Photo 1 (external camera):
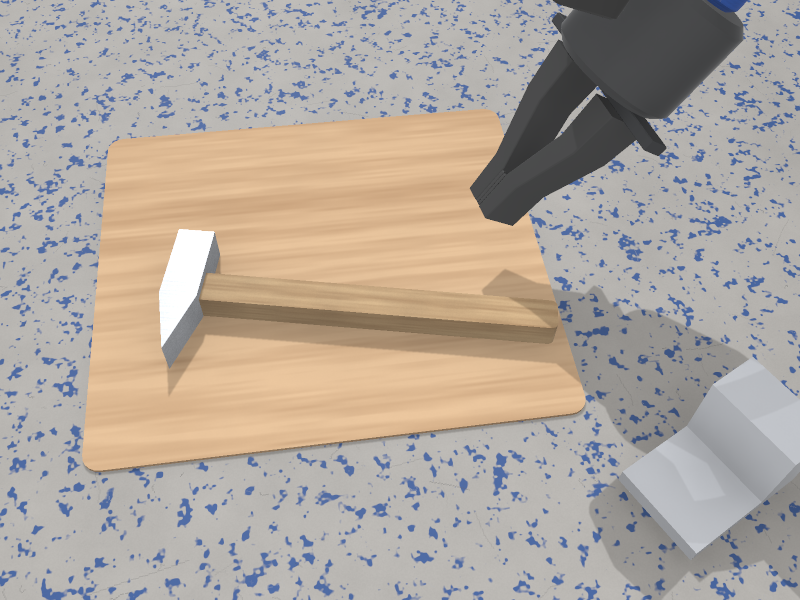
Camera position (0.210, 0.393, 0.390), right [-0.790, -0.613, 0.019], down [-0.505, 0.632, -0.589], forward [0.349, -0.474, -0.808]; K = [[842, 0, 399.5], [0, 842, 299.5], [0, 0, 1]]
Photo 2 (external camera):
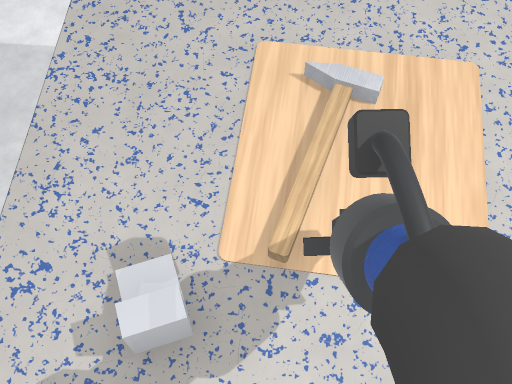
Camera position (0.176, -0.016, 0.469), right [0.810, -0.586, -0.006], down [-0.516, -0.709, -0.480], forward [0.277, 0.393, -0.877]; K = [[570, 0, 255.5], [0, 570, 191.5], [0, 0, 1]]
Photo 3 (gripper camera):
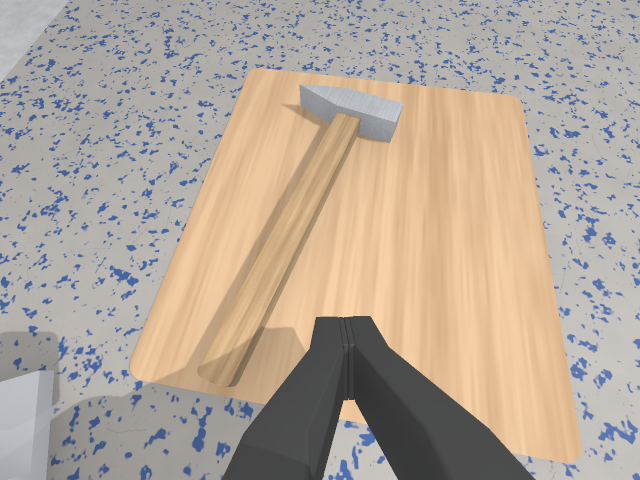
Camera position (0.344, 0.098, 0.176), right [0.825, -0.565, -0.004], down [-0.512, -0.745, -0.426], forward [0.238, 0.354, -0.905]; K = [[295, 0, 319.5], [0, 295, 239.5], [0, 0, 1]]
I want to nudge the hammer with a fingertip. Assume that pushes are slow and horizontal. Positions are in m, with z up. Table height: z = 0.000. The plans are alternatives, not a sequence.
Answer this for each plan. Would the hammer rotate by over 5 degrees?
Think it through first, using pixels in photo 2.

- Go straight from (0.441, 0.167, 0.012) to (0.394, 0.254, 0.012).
Center of mass: (344, 92)
Path: (371, 142) to (277, 107)
Looking along the push, its line passes 0.047 m left of the center of mass.
Pushing on the left turns it clockwise.
Answer: Yes.

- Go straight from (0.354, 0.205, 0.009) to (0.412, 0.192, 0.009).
Center of mass: (344, 92)
Path: (275, 163) to (331, 142)
Looking along the push, its line passes 0.047 m right of the center of mass.
Pushing on the right turns it counterclockwise.
Answer: Yes.

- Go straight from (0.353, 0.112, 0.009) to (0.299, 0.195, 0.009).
Center of mass: (344, 92)
Path: (337, 236) to (233, 201)
Looking along the push, its line passes 0.155 m left of the center of mass.
Pushing on the left turns it clockwise.
Answer: Yes.

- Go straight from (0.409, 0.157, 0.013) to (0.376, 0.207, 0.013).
Center of mass: (344, 92)
Path: (352, 166) to (292, 147)
Looking along the push, its line passes 0.083 m left of the center of mass.
Pushing on the left turns it clockwise.
Answer: Yes.

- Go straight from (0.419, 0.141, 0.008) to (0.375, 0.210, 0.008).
Center of mass: (344, 92)
Path: (371, 175) to (289, 149)
Looking along the push, its line passes 0.083 m left of the center of mass.
Pushing on the left turns it clockwise.
Answer: Yes.
